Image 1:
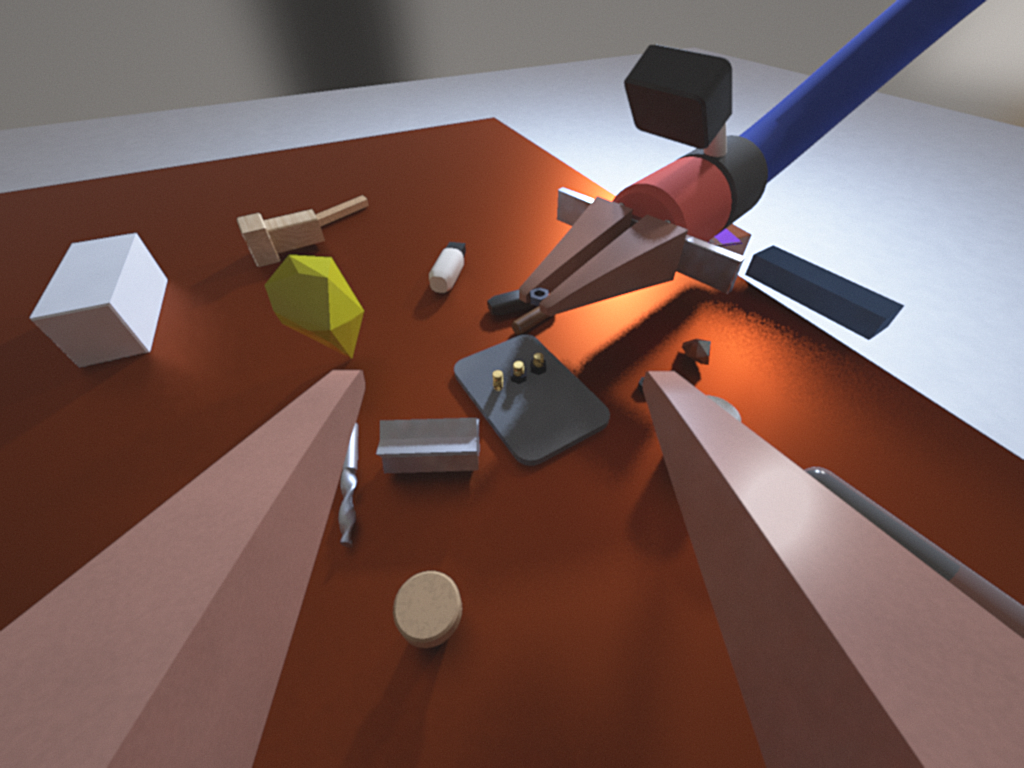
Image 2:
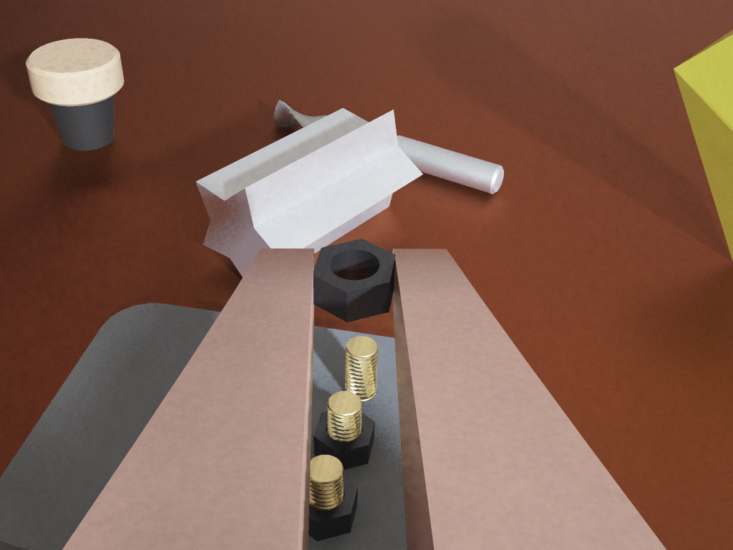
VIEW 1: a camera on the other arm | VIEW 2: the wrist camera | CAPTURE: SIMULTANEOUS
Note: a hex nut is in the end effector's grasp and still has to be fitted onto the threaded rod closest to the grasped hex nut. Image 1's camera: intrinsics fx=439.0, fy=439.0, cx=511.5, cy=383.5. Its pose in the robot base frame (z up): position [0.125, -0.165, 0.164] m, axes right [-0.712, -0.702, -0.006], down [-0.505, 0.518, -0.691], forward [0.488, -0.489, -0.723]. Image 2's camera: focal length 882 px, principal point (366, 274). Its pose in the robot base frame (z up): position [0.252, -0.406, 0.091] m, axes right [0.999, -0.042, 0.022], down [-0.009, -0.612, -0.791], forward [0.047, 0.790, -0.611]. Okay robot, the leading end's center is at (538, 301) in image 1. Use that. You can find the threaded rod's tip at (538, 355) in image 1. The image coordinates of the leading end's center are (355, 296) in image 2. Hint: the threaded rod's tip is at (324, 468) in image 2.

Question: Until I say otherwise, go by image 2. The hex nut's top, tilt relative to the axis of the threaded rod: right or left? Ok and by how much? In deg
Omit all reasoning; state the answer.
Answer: left, 1°
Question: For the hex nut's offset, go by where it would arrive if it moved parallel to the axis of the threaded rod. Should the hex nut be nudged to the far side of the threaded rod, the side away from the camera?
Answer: Yes
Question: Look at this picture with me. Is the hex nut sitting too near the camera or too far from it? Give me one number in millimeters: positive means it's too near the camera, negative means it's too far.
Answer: +2.6 mm
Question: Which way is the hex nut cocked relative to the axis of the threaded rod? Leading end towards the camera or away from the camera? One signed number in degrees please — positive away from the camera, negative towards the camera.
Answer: 1
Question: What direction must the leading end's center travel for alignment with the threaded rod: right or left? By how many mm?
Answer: left, 4.2 mm
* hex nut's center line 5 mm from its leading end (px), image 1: (539, 293)
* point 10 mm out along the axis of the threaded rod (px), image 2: (324, 423)
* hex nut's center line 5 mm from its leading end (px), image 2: (354, 265)
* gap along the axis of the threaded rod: 36.6 mm
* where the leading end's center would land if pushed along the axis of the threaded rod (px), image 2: (351, 481)
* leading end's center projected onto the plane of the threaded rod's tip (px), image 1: (536, 350)
